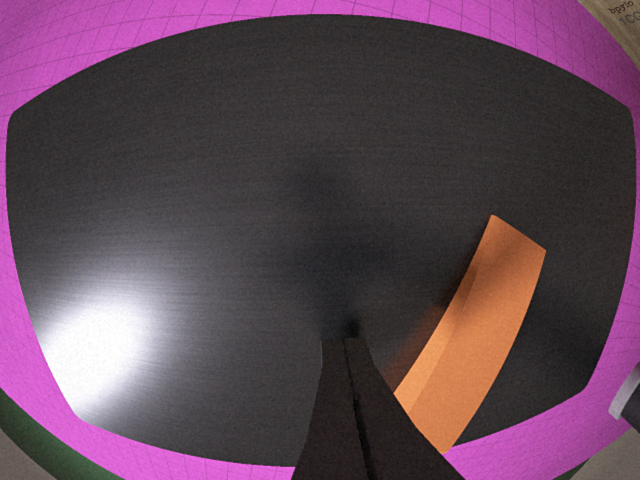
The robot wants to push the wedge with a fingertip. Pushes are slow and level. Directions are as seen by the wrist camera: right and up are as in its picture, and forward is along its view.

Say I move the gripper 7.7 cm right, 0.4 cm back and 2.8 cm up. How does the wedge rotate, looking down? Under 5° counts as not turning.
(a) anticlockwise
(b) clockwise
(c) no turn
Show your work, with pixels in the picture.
The push goes from (343, 354) to (507, 284).
In the picture, it goes mostly right.
The center of mass is at (455, 375).
The push's line passes above the center of mass.
Pushing right, above the center of mass, turns it clockwise.
Answer: b

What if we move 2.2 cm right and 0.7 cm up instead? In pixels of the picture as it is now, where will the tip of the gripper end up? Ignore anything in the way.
(394, 337)
